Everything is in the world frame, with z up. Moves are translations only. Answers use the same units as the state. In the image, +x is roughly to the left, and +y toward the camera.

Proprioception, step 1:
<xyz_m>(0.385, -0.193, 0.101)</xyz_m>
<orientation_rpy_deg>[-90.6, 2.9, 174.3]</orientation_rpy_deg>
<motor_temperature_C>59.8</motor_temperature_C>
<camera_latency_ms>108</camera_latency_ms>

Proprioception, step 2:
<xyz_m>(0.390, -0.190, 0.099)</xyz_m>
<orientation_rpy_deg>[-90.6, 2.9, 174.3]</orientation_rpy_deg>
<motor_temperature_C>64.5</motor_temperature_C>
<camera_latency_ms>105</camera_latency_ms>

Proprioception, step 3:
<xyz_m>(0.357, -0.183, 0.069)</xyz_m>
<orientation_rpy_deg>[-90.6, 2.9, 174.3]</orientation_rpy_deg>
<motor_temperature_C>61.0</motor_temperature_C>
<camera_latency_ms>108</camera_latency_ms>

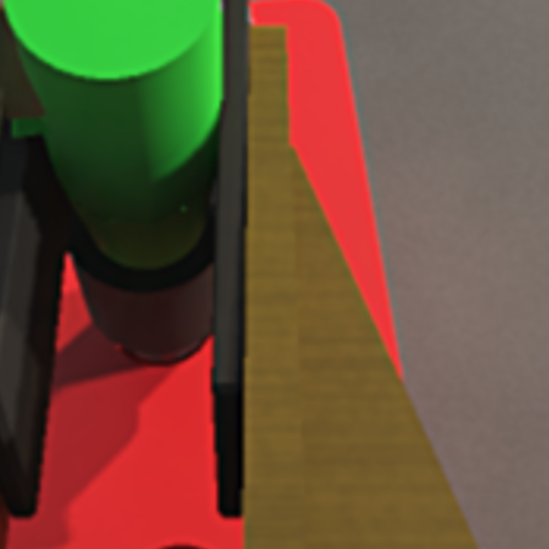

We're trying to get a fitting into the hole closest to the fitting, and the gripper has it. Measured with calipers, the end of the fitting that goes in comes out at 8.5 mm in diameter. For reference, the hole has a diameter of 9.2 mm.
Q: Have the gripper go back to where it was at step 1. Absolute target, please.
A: (0.385, -0.193, 0.101)
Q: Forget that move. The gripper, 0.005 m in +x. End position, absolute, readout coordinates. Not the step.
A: (0.362, -0.183, 0.069)
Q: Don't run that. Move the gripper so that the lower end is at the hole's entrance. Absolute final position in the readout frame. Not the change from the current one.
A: (0.357, -0.183, 0.068)
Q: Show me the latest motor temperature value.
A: 61.0 C
